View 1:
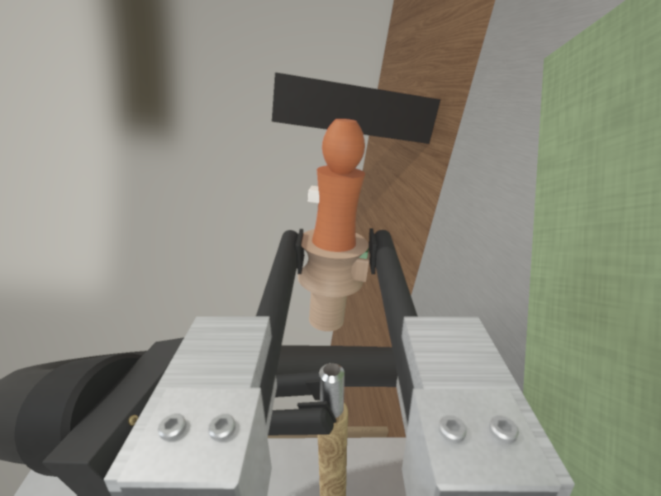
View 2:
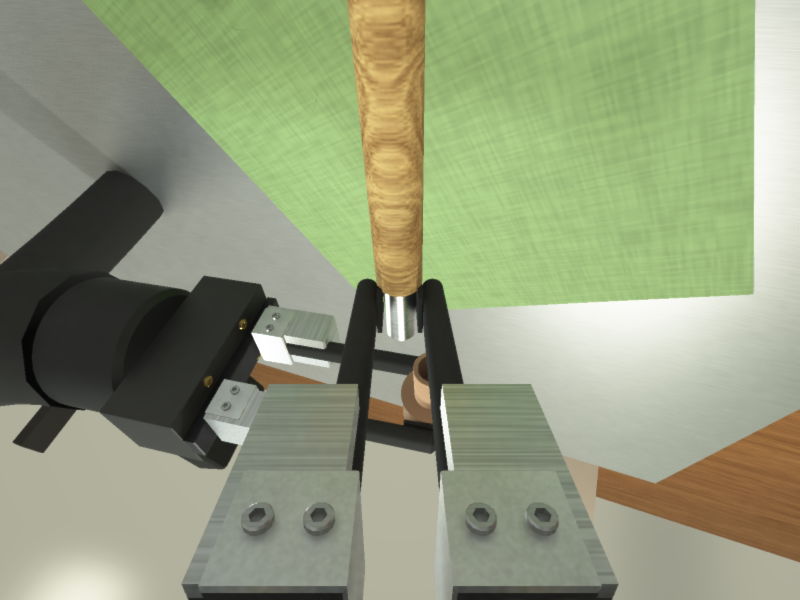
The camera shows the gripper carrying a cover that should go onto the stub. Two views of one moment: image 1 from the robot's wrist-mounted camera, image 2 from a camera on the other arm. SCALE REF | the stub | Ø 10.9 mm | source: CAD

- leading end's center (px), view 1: (326, 320)
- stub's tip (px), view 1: (331, 369)
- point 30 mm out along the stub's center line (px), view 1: (331, 314)
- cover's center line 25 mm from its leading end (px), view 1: (331, 272)
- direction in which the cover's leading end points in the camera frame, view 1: [-0.08, 0.89, 0.45]
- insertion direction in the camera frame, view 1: [0.01, 0.89, 0.46]
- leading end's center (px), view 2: (432, 368)
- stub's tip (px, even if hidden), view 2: (401, 331)
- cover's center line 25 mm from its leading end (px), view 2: (432, 395)
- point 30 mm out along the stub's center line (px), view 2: (403, 375)
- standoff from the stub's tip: 17.1 mm
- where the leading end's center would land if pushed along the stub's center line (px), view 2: (433, 342)
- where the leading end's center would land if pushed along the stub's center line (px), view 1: (326, 349)

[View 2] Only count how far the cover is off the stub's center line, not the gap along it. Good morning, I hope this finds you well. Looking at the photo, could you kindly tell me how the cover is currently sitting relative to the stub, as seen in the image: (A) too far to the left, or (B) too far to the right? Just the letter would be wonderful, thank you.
B

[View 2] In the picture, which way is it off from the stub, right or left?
right

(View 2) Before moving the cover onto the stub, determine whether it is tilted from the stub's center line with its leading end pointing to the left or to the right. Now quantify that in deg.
1 deg left

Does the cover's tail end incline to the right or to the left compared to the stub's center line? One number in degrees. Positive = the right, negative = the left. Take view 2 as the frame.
+1

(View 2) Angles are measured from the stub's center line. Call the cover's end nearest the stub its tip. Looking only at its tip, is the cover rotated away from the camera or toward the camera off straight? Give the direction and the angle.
Toward the camera, 5°

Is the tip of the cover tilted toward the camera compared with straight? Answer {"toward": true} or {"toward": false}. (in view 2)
{"toward": true}

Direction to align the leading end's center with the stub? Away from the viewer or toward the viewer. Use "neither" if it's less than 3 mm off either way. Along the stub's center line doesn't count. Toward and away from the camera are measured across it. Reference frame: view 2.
away

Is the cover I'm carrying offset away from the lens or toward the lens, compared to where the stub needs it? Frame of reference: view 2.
It's offset toward the lens.

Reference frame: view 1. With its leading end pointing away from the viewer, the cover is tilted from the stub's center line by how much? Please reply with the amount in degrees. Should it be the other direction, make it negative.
0

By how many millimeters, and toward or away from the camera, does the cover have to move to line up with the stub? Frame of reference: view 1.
12.6 mm toward the camera.

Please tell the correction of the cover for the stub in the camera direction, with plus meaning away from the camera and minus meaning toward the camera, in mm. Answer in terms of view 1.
-12.6 mm
